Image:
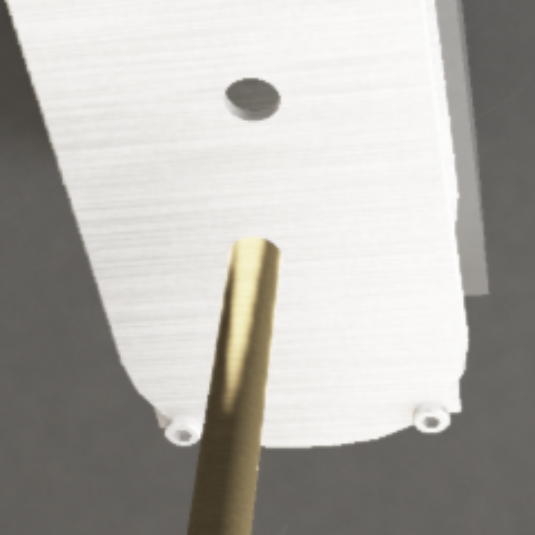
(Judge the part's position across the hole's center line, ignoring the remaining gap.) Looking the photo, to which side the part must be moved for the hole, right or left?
Left

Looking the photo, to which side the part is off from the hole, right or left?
Right

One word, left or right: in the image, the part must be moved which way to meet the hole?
left

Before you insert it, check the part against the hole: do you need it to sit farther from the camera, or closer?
Farther

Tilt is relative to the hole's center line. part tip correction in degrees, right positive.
-3

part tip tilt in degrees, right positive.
3

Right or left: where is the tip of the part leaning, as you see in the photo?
right
